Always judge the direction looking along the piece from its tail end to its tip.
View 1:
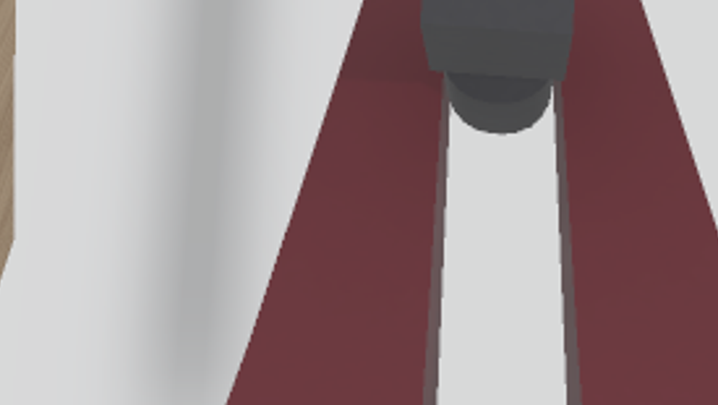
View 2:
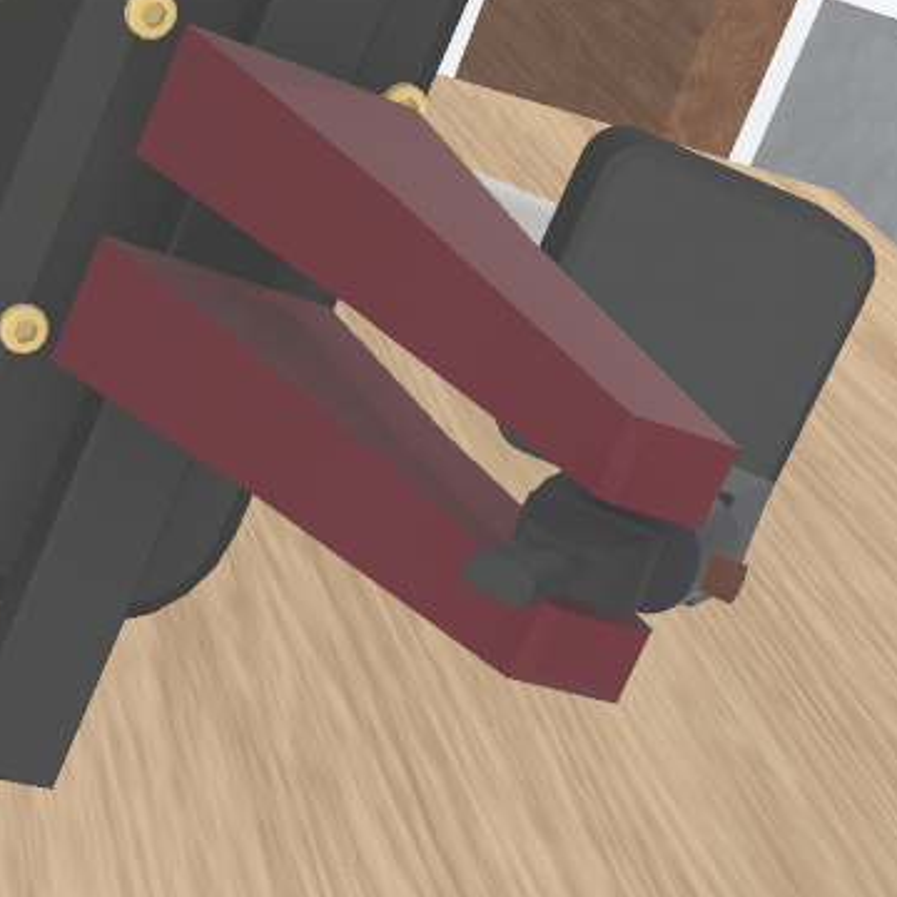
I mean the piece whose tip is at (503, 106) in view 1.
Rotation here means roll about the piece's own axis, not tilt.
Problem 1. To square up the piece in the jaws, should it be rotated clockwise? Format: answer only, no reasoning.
no
